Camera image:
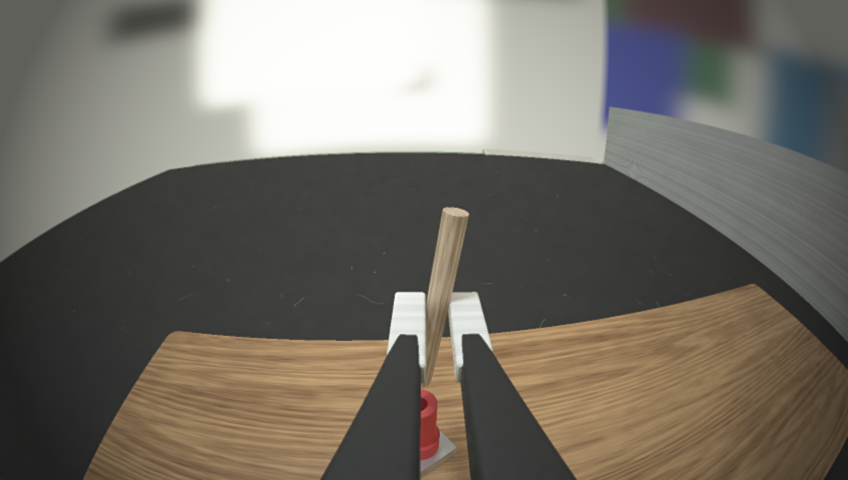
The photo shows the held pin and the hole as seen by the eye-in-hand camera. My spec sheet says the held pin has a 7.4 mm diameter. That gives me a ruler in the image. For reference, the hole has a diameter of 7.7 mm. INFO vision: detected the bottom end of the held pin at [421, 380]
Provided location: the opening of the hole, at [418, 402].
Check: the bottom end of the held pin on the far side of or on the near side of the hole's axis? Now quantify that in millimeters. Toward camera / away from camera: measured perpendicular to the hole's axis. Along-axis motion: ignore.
near side, 0.5 mm
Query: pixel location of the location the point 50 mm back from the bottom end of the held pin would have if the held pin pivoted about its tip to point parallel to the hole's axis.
[420, 271]
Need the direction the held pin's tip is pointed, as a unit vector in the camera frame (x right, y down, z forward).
[-0.14, 0.91, 0.40]
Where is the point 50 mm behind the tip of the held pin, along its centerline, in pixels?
[444, 269]
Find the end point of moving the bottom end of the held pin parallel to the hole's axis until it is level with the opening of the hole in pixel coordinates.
[421, 403]
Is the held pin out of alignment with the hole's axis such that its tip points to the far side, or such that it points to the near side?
near side
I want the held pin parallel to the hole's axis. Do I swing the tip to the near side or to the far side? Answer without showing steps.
far side
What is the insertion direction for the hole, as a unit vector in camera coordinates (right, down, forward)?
[0.00, 0.90, 0.43]
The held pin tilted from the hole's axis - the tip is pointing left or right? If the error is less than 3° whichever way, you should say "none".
left
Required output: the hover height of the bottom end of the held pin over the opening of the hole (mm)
16.7 mm
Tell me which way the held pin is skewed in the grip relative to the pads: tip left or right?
left
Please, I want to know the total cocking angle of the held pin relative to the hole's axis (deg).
8.5°
